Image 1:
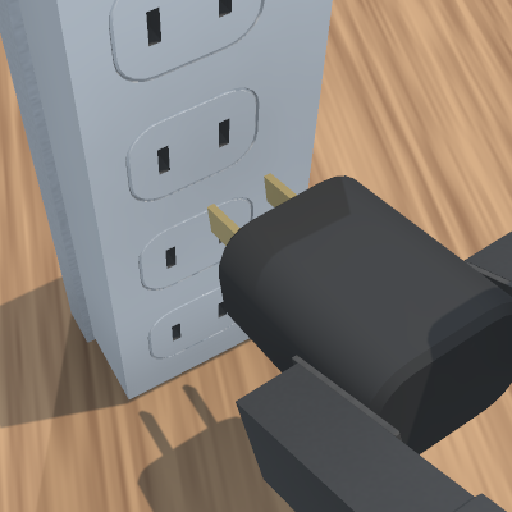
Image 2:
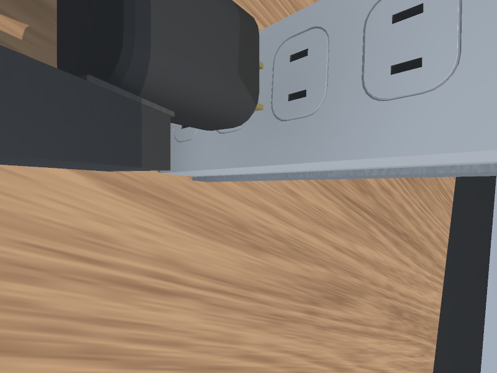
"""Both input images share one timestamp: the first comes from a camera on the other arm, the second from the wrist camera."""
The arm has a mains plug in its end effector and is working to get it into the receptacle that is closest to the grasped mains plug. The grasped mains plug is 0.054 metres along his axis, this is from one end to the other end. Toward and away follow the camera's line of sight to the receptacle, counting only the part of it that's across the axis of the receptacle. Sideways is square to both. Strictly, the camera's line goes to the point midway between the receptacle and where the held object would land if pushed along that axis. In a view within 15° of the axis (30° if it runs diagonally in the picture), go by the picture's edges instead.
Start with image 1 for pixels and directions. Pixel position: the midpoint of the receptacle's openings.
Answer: [194, 146]
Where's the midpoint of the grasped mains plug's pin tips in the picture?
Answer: [239, 201]
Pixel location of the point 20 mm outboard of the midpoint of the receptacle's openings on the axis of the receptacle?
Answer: [252, 223]
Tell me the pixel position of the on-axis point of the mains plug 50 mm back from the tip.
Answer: [434, 376]
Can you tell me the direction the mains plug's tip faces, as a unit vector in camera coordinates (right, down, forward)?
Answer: [-0.48, -0.50, 0.72]
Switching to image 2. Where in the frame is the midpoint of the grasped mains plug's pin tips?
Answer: [255, 88]
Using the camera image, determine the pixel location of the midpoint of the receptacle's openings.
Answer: [297, 75]
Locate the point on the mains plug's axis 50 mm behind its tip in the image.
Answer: [106, 18]
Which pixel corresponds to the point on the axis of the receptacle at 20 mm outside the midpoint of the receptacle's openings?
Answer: [251, 52]
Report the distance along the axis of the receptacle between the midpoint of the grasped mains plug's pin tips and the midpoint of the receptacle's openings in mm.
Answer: 8.9 mm
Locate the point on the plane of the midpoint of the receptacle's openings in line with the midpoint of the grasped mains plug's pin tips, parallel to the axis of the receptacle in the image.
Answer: [274, 96]
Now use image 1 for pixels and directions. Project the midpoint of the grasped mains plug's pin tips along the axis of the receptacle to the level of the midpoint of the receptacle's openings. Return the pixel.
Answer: [215, 169]
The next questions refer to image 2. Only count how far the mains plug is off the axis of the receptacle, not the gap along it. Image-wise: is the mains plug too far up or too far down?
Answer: Too far down
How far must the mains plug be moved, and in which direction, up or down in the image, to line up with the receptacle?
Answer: 8.6 mm up
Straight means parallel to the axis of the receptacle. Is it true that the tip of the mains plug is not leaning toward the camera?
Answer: Yes
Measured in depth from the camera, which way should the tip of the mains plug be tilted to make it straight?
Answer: Toward the camera
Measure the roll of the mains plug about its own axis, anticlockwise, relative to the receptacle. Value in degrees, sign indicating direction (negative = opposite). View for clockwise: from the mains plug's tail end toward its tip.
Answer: 0
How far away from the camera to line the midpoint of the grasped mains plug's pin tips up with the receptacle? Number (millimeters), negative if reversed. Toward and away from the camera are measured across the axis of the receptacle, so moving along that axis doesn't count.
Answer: -6.0
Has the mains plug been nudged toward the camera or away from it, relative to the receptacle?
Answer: Away from it
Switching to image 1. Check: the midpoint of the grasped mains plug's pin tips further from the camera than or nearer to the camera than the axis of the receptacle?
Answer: further
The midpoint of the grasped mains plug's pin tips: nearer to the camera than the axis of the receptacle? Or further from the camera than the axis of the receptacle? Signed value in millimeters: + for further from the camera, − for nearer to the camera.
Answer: +10.5
